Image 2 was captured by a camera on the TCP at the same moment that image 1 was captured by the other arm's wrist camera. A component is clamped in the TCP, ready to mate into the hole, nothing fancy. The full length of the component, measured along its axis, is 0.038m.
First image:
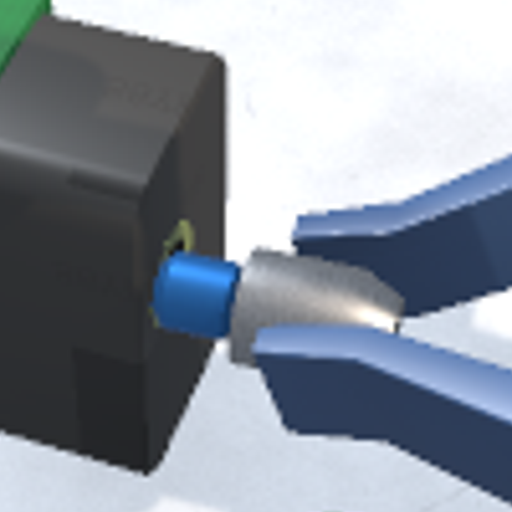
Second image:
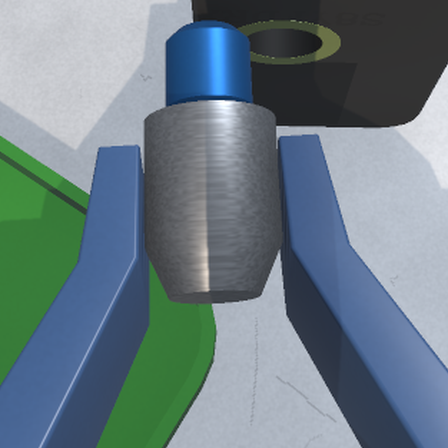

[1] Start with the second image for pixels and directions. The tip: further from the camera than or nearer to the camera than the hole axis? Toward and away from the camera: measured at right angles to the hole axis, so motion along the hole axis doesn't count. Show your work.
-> The second image: tip at (206, 32), hole at (282, 43)
The first image: tip at (160, 287), hole at (171, 274)
Let g be the gap along the axis, d the offset away from the second image's camera, and s the offset to the right in the second image
s ≈ -11.9 mm
In the second image it looks -1.6 mm out along the axis: 0.93 g + 0.37 d + 0.02 s = -1.6
In the first image it looks 2.4 mm across the axis (down is positive): 0.64 d - 0.77 s = 2.4
Solving: g = 2.7 mm, d = -10.6 mm
Answer: nearer
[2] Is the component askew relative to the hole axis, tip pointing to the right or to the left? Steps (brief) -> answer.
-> Tip at (206, 32)
30 mm back along its center line: (213, 233)
If it were straight, that would be at (199, 233)
The difference has a component of 13.7 px to the right
At about 7.27 px/mm, that's 13.7 / 7.27 = 1.9 mm
Its back end leans asin(1.9 / 30) = 4° that way, so its tip points to the left
Answer: left
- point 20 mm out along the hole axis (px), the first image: (284, 304)
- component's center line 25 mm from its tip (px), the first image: (311, 319)
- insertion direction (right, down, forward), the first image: [-0.93, -0.28, 0.25]
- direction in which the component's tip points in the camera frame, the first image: [-0.95, -0.23, 0.22]
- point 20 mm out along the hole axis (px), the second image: (282, 165)
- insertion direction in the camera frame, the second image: [0.01, -0.90, 0.43]
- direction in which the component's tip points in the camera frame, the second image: [-0.05, -0.90, 0.43]
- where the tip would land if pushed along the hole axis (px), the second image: (207, 16)
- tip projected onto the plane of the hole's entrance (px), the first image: (145, 283)
